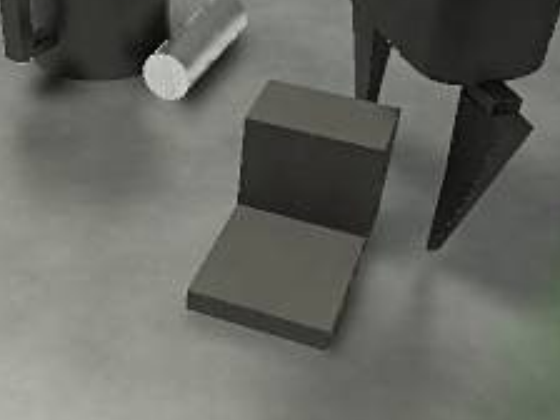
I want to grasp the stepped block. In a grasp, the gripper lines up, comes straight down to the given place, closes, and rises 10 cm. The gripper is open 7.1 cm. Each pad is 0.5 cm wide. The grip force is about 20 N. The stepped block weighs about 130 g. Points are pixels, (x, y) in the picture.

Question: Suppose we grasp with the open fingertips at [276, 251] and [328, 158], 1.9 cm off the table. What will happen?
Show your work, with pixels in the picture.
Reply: Way in: clear.
The fingers overlap it by 3.6 cm from their tips.
Width at the pads: 3.3 cm
Once gripped, the pads press on it head-on.
Weight: about 130 g
Center of mass: [306, 192], 1.2 cm horizontally from the middle of where it's gripped
The pads can hold that.
Answer: It's held firmly, and lifts cleanly.
